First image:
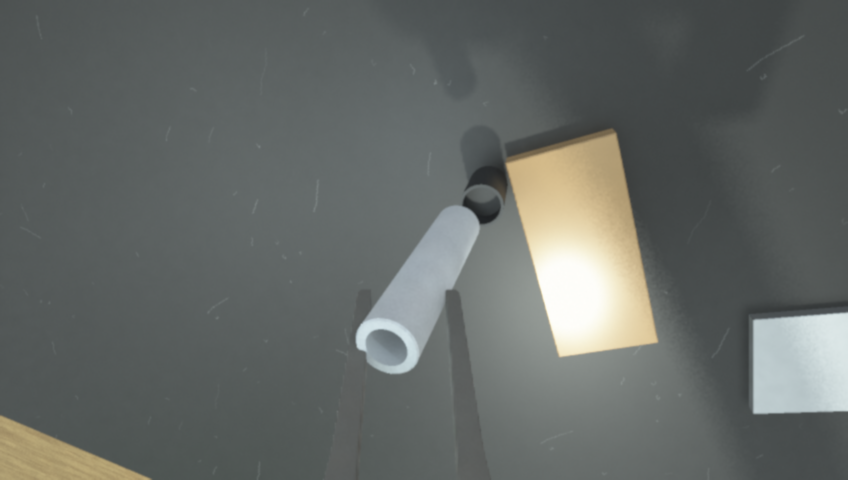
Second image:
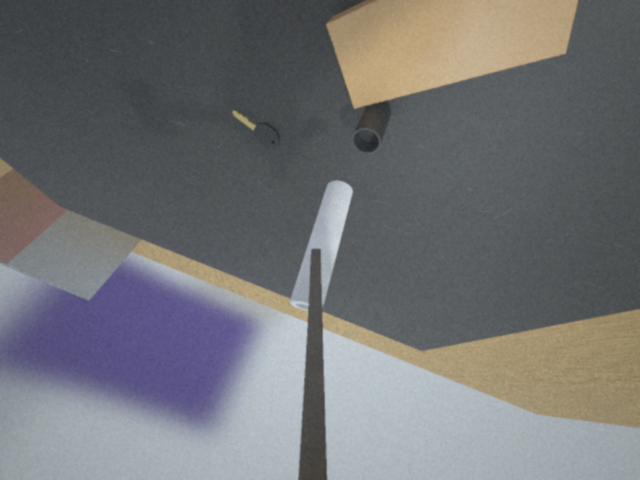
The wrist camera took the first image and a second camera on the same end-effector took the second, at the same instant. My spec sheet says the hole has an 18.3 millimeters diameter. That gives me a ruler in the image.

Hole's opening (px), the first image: (481, 206)
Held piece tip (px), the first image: (457, 226)
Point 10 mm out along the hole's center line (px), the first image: (479, 212)
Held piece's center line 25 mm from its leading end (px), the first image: (440, 255)
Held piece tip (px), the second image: (339, 189)
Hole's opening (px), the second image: (366, 141)
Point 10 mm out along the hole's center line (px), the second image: (362, 150)
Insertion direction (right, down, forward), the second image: [0.32, -0.80, 0.51]
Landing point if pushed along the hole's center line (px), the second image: (357, 146)
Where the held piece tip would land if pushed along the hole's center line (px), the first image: (471, 193)
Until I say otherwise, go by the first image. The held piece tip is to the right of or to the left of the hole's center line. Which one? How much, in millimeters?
6.4 mm left
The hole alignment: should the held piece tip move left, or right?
Right
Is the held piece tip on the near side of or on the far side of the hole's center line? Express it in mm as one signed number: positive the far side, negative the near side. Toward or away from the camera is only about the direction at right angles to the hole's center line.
-4.4
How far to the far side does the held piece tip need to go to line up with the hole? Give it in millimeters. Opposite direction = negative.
+4.4
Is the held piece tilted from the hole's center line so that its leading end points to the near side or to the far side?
Near side
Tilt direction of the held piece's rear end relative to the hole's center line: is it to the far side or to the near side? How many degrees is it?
5 deg to the far side
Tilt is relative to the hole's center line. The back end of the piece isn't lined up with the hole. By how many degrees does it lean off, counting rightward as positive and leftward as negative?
-4°
